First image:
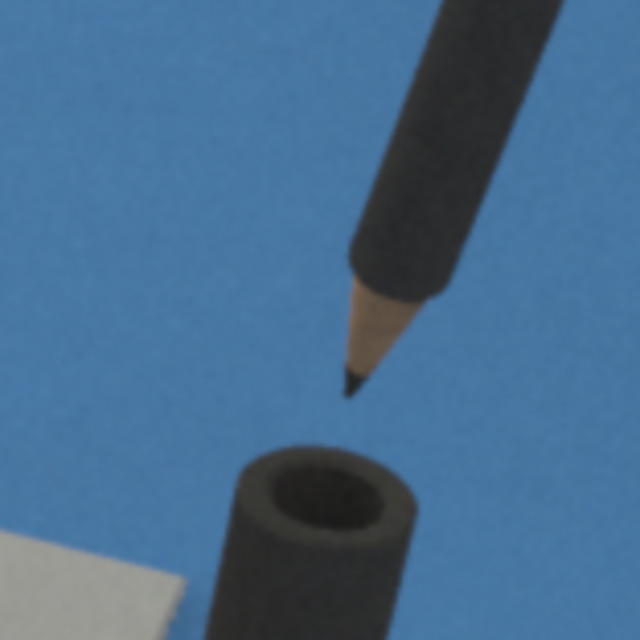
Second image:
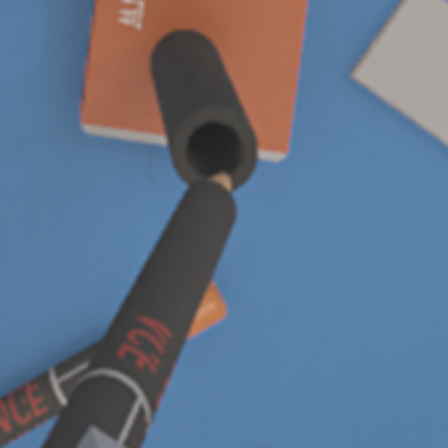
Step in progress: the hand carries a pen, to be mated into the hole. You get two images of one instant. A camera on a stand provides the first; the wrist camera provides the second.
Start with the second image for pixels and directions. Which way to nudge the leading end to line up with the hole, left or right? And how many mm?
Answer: 0.5 mm left

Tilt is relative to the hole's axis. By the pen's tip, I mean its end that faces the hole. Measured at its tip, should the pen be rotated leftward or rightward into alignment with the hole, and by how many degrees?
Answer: Leftward, 14°

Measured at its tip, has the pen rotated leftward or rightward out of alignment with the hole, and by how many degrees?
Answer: Rightward, 14°

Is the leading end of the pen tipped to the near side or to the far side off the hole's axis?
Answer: Far side

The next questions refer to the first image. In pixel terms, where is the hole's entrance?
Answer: [328, 493]

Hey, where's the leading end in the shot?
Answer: [348, 395]

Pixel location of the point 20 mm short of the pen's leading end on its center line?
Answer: [418, 215]

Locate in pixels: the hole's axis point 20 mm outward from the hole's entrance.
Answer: [378, 269]

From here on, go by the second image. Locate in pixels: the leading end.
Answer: [226, 173]

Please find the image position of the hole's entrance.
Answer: [214, 151]

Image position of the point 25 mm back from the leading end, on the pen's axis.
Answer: [196, 235]

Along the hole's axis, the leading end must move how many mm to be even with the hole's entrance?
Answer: 8.5 mm

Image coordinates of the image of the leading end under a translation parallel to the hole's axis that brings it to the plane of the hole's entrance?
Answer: [218, 153]

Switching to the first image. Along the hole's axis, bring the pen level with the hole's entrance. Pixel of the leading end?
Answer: [327, 488]
